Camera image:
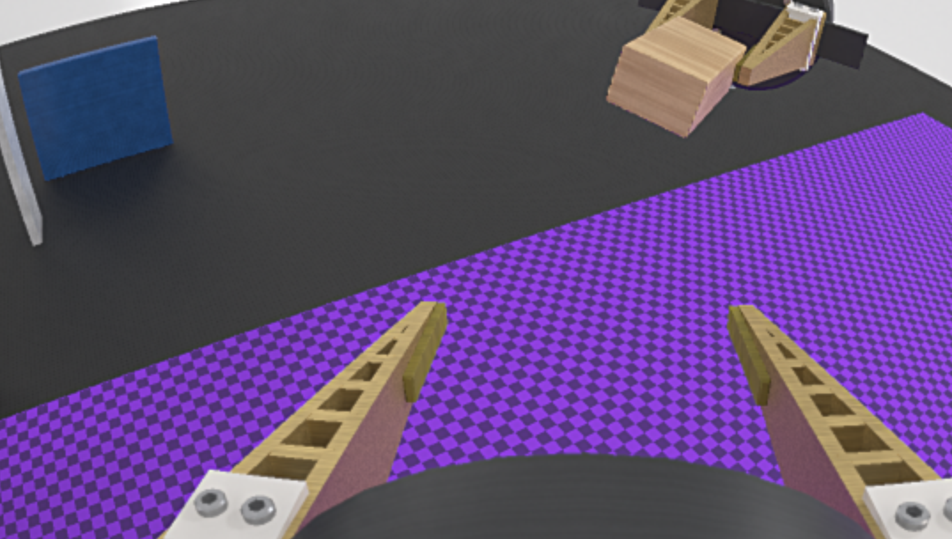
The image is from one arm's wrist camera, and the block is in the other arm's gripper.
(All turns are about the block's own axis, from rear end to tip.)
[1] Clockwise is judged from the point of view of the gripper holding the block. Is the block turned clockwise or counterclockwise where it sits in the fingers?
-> counterclockwise
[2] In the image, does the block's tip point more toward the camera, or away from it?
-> toward
